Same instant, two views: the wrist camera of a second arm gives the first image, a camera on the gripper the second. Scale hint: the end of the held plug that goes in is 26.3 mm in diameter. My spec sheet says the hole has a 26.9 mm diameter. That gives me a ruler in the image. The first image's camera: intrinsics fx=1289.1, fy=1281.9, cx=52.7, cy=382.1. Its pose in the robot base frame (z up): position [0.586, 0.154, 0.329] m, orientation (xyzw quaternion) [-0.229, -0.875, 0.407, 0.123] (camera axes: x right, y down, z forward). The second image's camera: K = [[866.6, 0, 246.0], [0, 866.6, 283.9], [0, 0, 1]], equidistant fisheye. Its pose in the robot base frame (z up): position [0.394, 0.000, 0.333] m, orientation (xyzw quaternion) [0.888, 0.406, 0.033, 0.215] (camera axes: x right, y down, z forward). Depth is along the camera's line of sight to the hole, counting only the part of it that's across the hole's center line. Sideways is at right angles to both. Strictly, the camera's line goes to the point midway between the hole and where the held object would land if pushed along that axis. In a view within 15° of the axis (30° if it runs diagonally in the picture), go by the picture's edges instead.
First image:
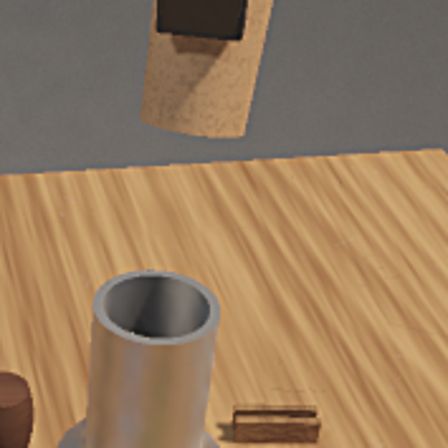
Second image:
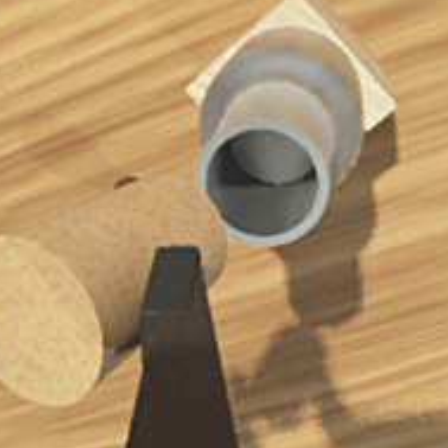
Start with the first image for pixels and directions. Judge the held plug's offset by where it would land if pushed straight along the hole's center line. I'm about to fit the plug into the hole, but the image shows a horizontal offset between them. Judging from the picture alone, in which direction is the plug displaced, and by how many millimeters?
Right, 4 mm.

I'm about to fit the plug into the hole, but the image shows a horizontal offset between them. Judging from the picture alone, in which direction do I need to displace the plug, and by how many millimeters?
Left, 4 mm.

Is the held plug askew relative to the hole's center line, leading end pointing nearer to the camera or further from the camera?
Nearer

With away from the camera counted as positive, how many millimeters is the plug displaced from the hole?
13 mm

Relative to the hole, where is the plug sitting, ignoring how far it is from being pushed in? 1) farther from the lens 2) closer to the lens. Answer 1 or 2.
1
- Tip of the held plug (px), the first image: (191, 125)
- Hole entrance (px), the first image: (156, 306)
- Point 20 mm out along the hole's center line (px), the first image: (163, 239)
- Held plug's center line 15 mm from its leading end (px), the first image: (202, 61)
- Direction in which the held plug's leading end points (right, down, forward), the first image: [-0.12, 0.92, 0.36]
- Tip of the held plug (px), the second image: (169, 237)
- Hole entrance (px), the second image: (261, 183)
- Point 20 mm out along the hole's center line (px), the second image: (252, 212)
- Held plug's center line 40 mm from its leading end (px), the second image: (39, 316)
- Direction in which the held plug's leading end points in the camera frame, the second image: [0.43, -0.34, 0.83]
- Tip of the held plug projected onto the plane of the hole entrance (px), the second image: (206, 170)
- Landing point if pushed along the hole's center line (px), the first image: (175, 278)
